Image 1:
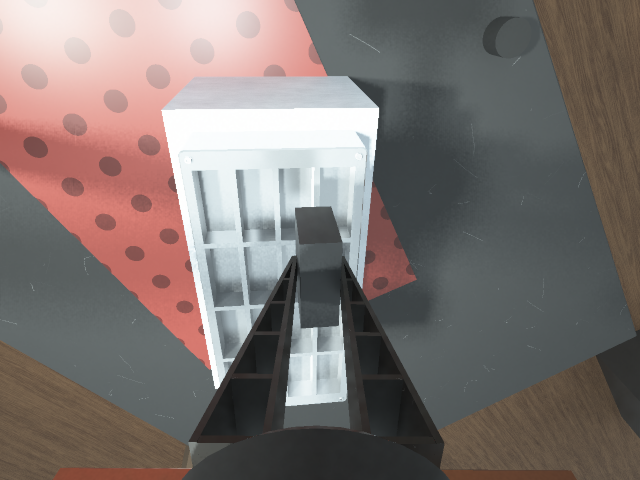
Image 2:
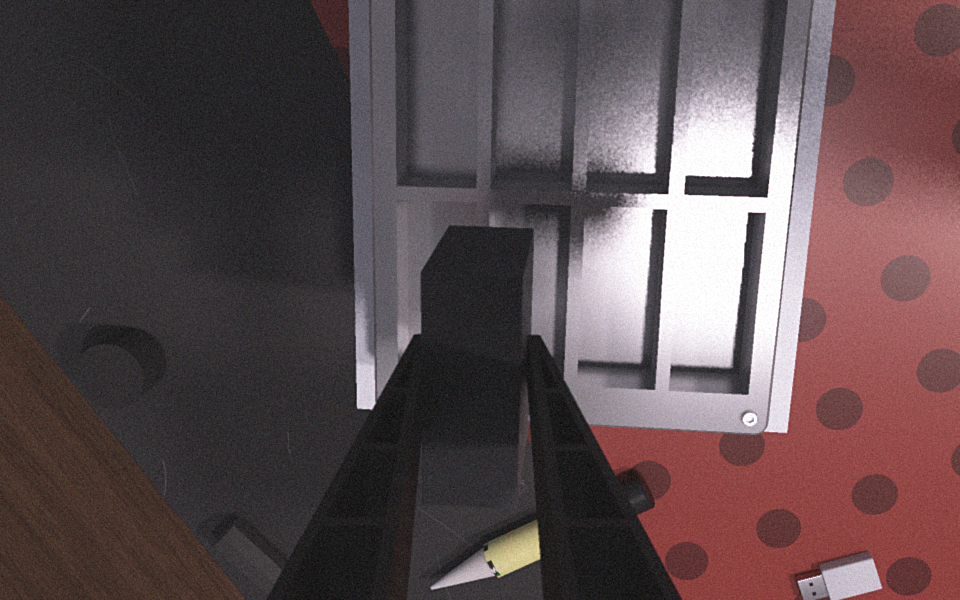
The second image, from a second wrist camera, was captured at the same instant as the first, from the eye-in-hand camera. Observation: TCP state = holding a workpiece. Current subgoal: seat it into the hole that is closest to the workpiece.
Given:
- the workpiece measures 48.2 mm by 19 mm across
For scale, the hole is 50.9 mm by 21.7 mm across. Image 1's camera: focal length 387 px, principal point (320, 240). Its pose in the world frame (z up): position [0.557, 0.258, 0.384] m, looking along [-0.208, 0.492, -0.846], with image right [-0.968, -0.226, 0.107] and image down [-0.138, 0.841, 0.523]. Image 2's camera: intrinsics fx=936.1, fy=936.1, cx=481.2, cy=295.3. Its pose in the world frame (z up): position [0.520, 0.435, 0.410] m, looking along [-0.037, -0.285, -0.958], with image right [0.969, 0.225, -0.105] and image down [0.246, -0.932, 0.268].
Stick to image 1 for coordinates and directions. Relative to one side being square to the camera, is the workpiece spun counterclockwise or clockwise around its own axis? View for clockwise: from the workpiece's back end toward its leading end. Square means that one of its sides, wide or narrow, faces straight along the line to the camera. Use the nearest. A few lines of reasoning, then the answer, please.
Across its leading end, its midline runs from (295, 247) to (329, 245)
Square to the camera, that would run from (295, 249) to (329, 243)
So it's rolled about 9° clockwise
Answer: clockwise
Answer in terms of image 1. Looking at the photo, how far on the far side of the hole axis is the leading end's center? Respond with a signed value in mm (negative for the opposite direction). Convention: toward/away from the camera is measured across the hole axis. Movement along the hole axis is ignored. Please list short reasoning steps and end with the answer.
Image 1: leading end at (312, 246), hole at (296, 206)
Image 2: leading end at (490, 328), hole at (527, 296)
Let g be the gap along the axis, d the offset away from image 1's camera, and s the offset to the right in image 1
s ≈ 5.8 mm
In image 1 it looks 23.1 mm out along the axis: 0.45 g + 0.89 d - 0.02 s = 23.1
In image 2 it looks 9.2 mm out along the axis: 0.27 g - 0.92 d + 0.28 s = 9.2
Solving: g = 42.9 mm, d = 4.4 mm
Answer: 4.4
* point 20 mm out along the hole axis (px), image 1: (298, 221)
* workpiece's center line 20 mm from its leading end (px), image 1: (316, 266)
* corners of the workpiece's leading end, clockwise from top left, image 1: (294, 207), (331, 206), (328, 281), (296, 283)
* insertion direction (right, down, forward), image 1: [-0.11, -0.52, 0.85]
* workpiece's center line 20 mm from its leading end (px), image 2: (480, 360)
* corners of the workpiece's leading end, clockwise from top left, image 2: (449, 225), (534, 228), (528, 426), (448, 422)
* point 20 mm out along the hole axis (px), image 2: (523, 317)
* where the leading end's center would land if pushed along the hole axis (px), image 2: (505, 281)
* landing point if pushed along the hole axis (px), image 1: (306, 210)
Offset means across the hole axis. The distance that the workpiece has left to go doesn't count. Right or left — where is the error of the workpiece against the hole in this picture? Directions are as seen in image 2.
Left
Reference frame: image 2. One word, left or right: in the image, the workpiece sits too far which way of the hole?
left
